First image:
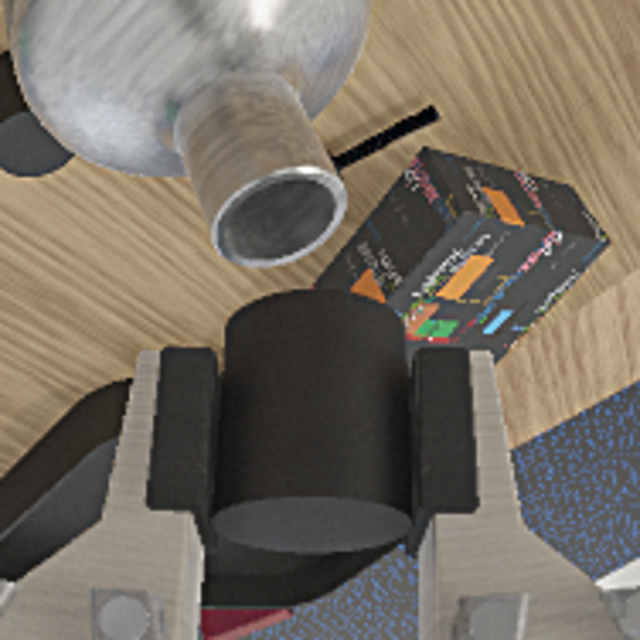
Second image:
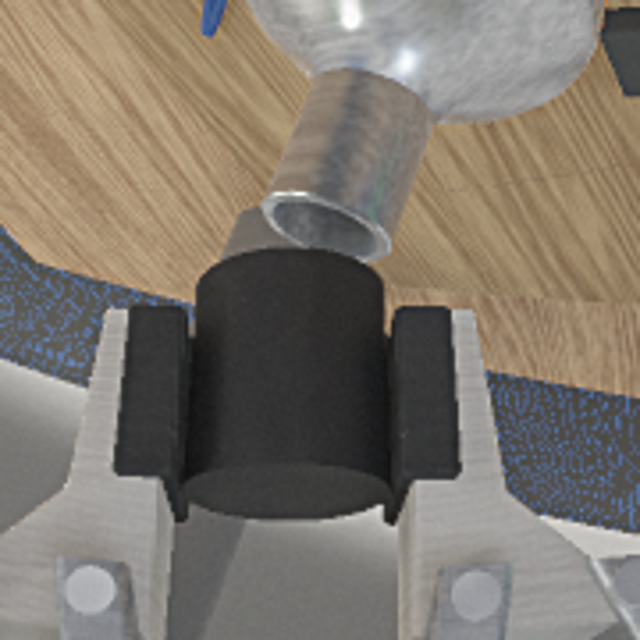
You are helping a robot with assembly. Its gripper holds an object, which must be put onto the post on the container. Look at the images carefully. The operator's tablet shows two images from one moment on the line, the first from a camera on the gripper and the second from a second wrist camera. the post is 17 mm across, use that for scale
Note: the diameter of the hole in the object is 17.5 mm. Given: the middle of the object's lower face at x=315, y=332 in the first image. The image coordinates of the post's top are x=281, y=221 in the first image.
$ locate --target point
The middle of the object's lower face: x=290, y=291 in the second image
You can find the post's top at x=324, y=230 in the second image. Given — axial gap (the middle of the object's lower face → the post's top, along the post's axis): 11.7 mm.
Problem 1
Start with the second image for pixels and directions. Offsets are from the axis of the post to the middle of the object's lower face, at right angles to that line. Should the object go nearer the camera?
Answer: No
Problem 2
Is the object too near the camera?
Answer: Yes
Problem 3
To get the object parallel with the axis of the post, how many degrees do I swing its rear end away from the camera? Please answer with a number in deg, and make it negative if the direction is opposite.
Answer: 10
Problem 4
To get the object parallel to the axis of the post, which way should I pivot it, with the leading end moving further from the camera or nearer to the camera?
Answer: Nearer
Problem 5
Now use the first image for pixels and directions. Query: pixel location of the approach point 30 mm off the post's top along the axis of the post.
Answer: x=374, y=430
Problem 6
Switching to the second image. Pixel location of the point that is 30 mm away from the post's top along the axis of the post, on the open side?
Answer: x=233, y=453
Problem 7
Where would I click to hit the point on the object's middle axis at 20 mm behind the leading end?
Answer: x=287, y=459
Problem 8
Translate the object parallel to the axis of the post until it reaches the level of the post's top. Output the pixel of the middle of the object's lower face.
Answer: x=325, y=204
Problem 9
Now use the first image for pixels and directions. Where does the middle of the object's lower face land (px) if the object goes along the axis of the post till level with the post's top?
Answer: x=284, y=259
